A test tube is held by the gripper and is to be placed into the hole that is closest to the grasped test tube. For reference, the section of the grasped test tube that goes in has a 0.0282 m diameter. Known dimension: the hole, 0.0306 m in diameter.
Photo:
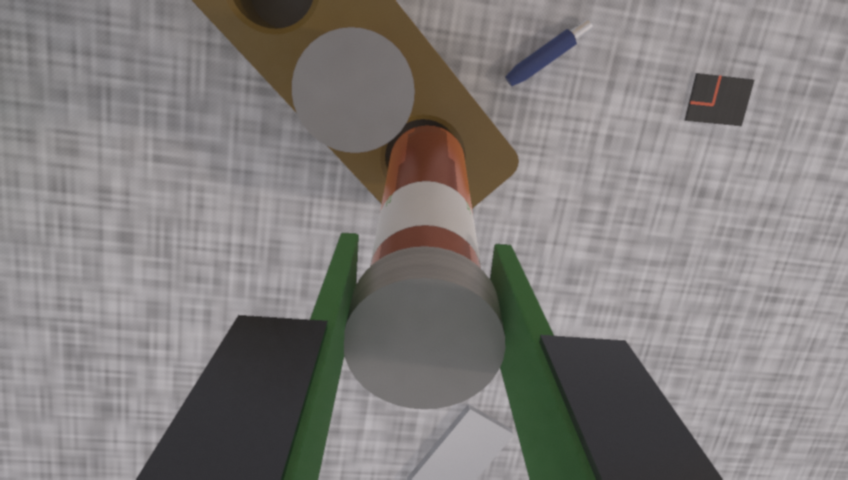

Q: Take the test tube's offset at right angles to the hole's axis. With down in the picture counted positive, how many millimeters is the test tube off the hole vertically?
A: -1 mm
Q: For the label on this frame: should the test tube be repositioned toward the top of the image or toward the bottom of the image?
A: Bottom
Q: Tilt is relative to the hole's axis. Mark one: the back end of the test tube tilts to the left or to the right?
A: left
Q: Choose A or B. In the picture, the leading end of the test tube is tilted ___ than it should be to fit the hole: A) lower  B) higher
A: B
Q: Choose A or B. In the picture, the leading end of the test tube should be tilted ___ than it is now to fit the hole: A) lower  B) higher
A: A
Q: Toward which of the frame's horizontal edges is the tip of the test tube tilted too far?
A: Toward the top edge
